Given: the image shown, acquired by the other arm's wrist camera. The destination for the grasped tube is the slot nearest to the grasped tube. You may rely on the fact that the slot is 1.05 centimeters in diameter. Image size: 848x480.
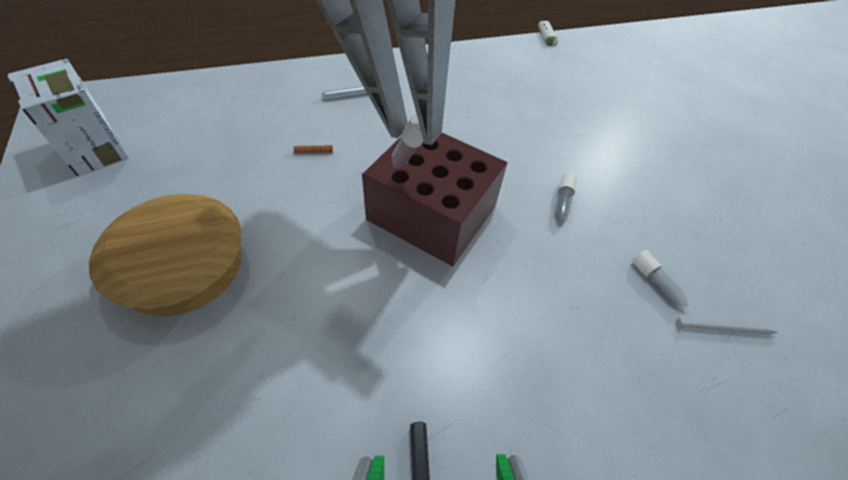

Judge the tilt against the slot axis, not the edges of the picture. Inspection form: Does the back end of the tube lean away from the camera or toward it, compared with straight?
The back end leans 11° toward the camera.

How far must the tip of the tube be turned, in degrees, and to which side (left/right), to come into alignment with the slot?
19 degrees, right

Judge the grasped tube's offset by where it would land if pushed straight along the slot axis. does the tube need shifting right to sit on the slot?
yes

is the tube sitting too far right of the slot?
no

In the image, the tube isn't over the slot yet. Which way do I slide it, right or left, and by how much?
Right, 3.2 mm
